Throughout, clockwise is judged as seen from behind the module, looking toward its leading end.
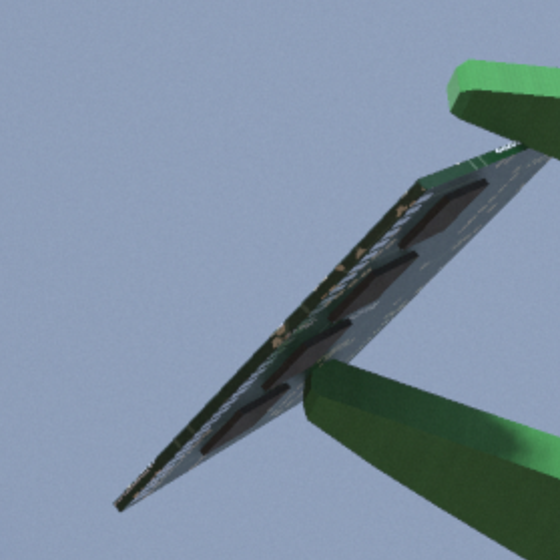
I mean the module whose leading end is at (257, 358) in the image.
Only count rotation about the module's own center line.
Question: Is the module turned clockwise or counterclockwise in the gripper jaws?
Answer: Counterclockwise
